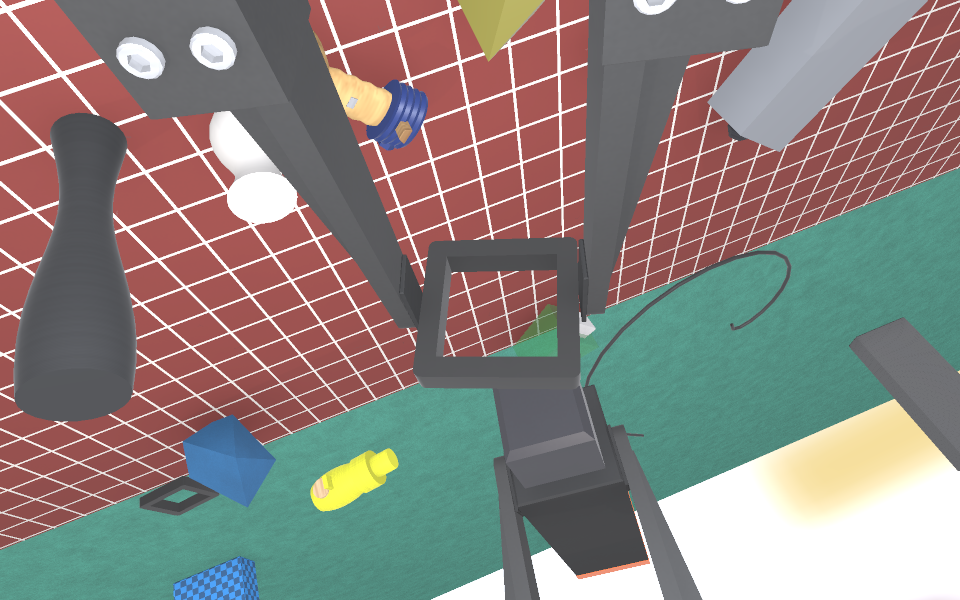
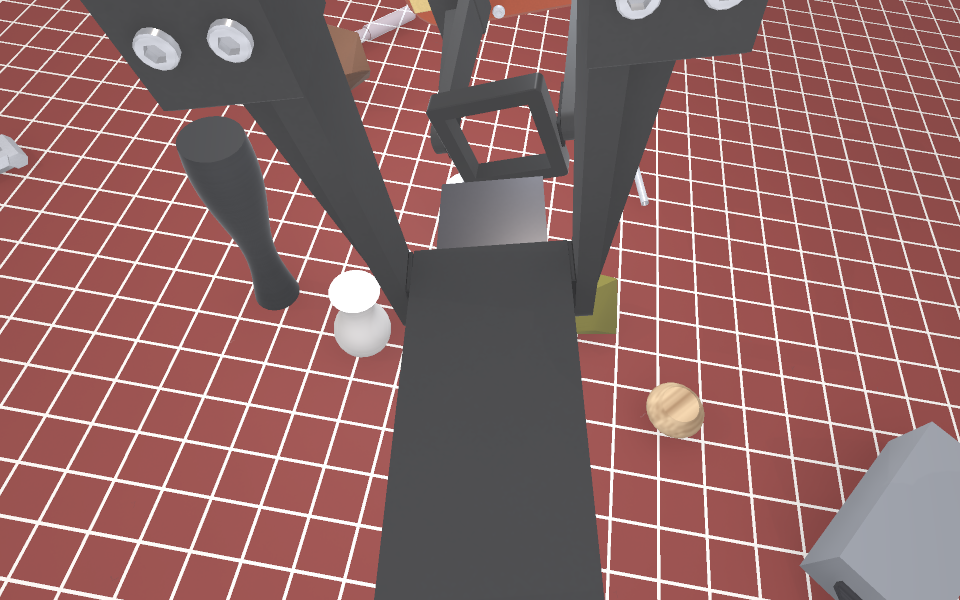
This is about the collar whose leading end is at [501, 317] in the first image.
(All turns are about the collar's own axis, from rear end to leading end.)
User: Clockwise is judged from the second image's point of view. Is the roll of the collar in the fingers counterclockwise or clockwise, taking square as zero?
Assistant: Counterclockwise
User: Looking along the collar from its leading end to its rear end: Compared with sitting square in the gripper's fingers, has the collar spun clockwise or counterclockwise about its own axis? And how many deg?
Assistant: 4 degrees counterclockwise
